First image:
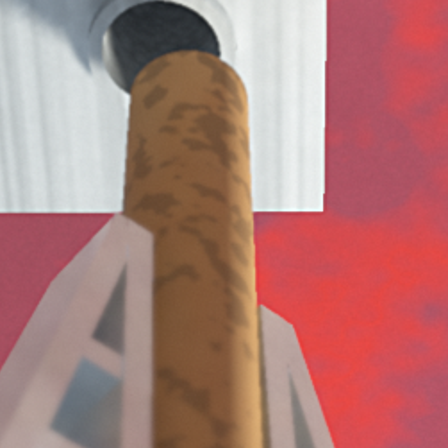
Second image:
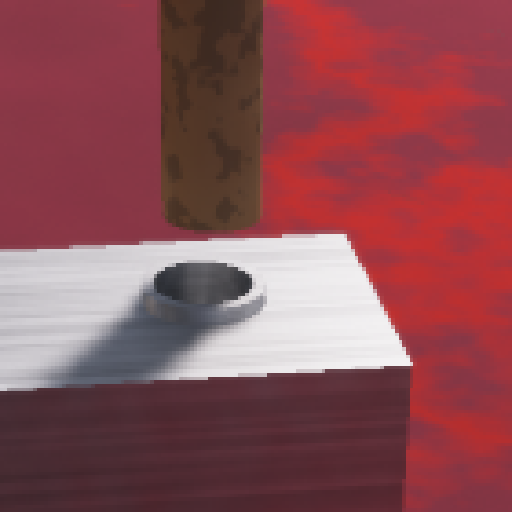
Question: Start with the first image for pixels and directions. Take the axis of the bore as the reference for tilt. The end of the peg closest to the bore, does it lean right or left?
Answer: It leans left.

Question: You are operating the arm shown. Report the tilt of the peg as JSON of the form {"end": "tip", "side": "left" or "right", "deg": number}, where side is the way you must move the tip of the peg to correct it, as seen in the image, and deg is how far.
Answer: {"end": "tip", "side": "right", "deg": 2.0}

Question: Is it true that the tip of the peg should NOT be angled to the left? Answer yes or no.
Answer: yes

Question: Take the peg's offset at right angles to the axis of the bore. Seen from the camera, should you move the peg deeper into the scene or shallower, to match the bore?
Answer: Shallower

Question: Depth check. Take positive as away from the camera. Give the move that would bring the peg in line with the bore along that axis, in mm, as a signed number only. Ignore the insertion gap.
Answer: -1.0

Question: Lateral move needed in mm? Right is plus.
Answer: -2.8 mm
